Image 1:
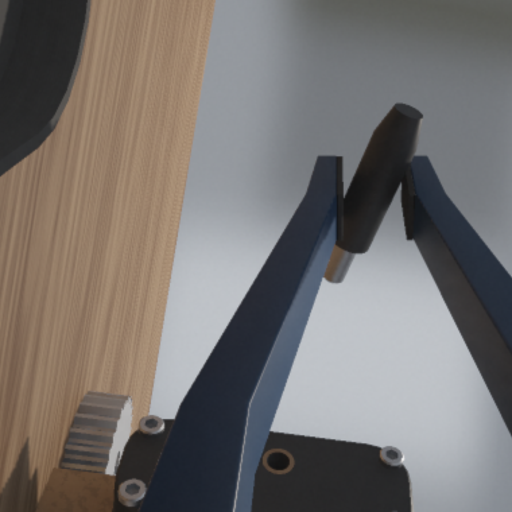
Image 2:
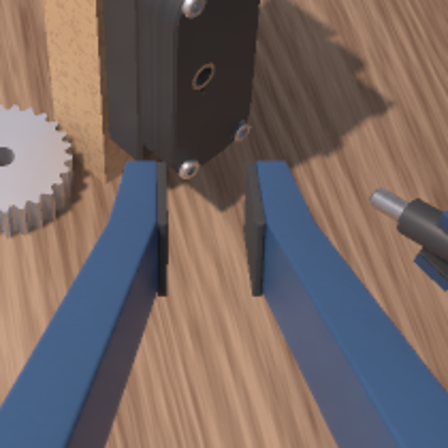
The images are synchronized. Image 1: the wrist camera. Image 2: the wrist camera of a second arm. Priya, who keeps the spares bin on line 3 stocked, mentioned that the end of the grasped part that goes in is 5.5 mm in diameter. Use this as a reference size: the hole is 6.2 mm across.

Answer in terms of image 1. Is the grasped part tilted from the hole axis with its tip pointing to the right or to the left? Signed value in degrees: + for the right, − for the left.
-11
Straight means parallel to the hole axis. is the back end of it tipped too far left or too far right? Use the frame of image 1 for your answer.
right
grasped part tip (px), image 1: [331, 278]
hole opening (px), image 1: [278, 461]
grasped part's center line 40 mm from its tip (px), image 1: [400, 128]
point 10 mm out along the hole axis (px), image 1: [283, 434]
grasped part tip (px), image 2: [375, 195]
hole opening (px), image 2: [203, 76]
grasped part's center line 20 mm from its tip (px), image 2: [439, 233]
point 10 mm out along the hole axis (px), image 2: [229, 96]
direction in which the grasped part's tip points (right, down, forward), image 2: [-0.67, -0.46, 0.59]
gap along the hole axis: 60.6 mm
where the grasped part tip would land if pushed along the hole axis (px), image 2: [204, 66]
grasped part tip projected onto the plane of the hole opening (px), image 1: [292, 463]
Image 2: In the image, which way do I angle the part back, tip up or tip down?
Tip up
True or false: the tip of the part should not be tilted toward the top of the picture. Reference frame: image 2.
False
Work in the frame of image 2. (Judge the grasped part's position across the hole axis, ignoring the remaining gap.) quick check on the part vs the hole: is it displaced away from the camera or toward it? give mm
toward the camera, 3.0 mm
